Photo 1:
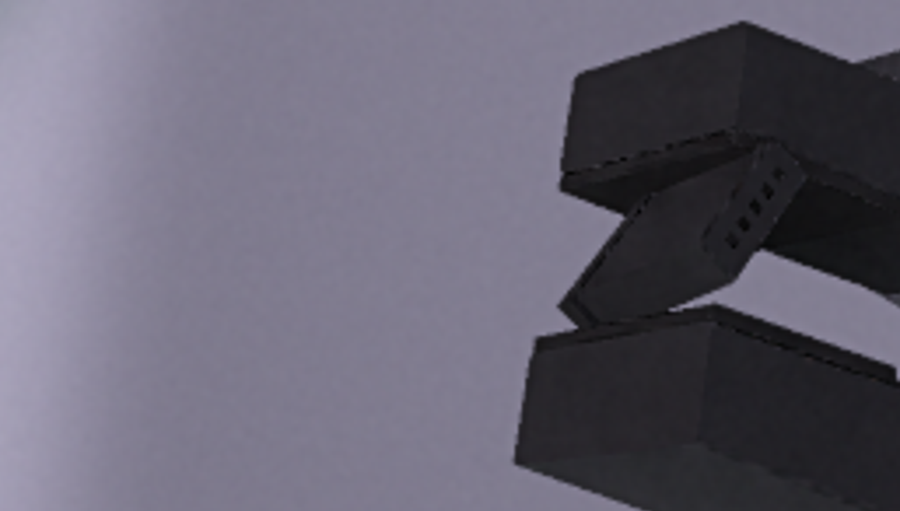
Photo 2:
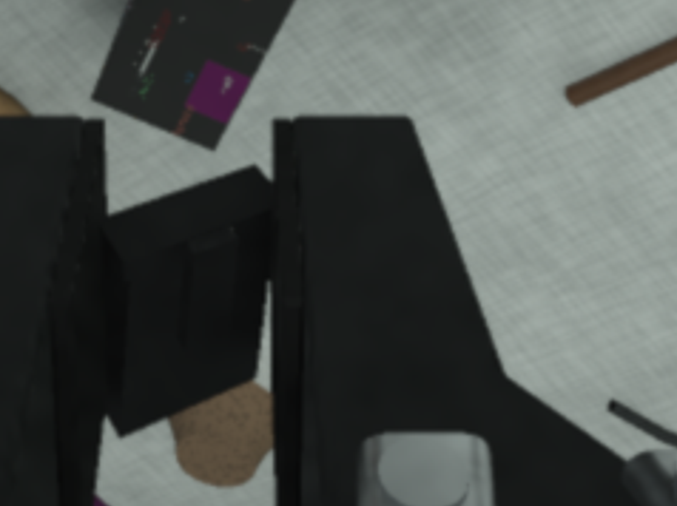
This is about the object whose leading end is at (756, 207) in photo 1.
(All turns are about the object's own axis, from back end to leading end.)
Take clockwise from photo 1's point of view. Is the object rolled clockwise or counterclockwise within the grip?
clockwise
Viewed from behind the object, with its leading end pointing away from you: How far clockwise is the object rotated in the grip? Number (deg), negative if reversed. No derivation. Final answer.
-30.9
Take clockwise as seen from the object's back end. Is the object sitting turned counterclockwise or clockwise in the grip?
counterclockwise
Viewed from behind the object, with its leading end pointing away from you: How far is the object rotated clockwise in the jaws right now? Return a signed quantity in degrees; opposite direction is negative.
-30.9
